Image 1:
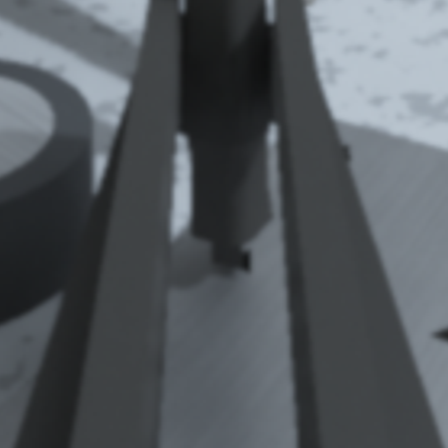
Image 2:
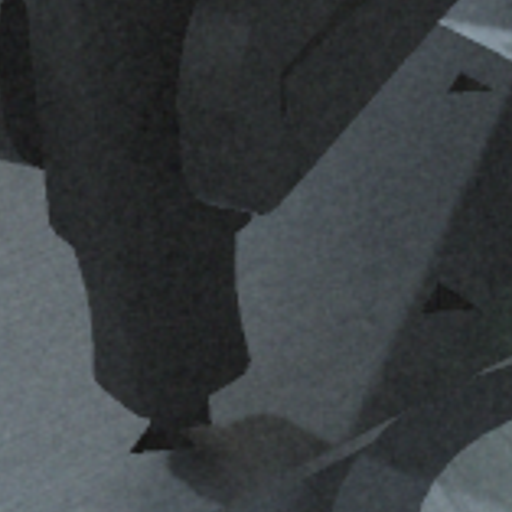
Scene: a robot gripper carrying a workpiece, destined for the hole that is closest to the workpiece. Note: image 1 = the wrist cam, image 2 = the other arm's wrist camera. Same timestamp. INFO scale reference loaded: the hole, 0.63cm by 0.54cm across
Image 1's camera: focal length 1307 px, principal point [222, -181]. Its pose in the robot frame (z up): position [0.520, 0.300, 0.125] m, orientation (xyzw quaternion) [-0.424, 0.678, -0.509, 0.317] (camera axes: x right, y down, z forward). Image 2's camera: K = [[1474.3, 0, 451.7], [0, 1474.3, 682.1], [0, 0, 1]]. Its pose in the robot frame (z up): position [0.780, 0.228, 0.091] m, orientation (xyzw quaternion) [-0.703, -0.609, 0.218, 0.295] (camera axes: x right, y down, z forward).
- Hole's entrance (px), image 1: [239, 260]
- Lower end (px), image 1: [232, 262]
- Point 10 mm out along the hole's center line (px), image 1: [239, 202]
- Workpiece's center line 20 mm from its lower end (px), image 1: [228, 134]
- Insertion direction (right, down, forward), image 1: [0.00, 0.96, 0.28]
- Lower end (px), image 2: [179, 418]
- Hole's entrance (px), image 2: [161, 438]
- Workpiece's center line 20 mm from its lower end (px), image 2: [154, 233]
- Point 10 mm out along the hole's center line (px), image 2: [150, 344]
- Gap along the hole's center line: 1.1 mm
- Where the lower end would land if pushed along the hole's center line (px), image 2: [180, 428]
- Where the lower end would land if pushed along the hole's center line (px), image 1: [232, 268]
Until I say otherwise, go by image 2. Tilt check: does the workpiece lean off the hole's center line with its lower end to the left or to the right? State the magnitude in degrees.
Right, 1°
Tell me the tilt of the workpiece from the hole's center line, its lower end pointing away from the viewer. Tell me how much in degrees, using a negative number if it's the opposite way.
+6
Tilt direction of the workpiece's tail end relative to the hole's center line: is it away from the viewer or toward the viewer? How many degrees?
Toward, 6°
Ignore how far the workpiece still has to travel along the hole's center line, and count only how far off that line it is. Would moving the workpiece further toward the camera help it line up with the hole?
Yes
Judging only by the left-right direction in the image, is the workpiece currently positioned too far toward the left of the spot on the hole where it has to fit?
No
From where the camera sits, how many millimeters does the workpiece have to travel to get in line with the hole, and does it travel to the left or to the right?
1.8 mm, to the left
